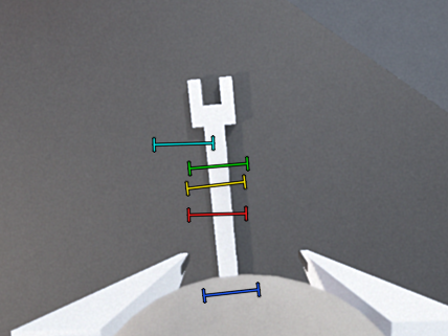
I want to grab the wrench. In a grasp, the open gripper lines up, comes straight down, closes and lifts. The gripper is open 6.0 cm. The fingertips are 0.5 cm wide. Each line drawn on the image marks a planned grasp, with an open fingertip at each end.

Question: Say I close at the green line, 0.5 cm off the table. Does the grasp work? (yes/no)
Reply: yes
